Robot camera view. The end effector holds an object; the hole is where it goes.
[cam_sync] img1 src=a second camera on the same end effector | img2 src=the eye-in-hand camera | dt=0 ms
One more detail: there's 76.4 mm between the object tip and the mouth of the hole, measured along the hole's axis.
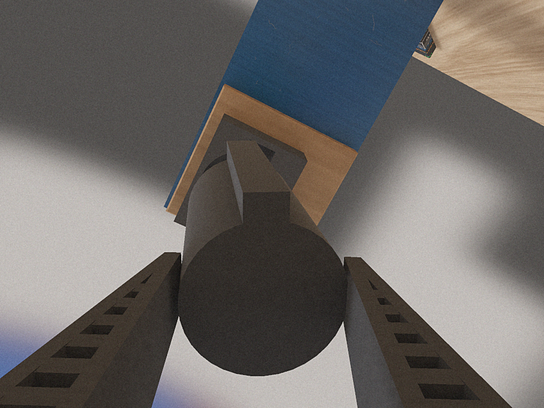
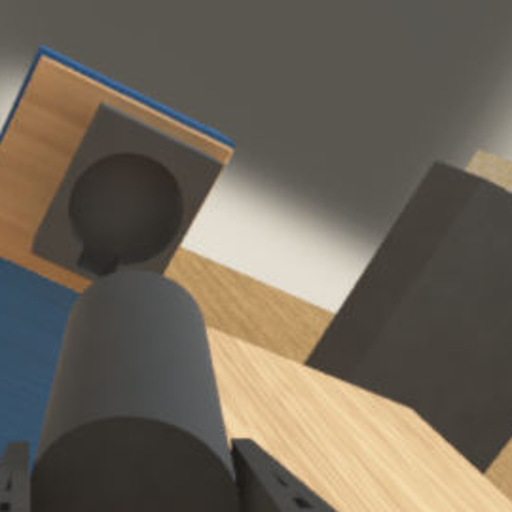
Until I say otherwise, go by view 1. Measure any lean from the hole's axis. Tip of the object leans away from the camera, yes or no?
Yes

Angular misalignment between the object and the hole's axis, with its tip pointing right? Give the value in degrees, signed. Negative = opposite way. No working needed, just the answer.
-6

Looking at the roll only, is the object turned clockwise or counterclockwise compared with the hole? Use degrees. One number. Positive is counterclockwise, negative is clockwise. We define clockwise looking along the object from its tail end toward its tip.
26

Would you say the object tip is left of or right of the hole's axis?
Right

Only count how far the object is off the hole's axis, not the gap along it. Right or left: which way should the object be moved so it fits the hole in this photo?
left

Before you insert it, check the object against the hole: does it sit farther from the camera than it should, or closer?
Closer

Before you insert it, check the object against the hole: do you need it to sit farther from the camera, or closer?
Farther
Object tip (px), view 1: (241, 209)
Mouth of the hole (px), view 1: (239, 191)
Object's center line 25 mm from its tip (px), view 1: (247, 232)
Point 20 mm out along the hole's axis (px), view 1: (238, 203)
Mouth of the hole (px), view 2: (125, 210)
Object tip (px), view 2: (135, 334)
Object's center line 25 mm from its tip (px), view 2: (134, 380)
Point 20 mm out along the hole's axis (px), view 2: (130, 223)
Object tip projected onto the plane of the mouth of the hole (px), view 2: (115, 253)
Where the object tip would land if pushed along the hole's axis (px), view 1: (245, 160)

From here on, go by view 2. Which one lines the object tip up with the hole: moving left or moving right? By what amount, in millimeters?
8 mm right

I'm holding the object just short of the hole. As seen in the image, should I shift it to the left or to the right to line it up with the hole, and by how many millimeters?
To the right, 8 mm

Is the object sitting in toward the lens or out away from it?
out

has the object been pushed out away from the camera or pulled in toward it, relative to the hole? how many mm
pushed out away from the camera, 15 mm

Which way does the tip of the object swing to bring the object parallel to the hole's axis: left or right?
Left

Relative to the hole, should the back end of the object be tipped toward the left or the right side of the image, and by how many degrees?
Toward the right side, 7 degrees
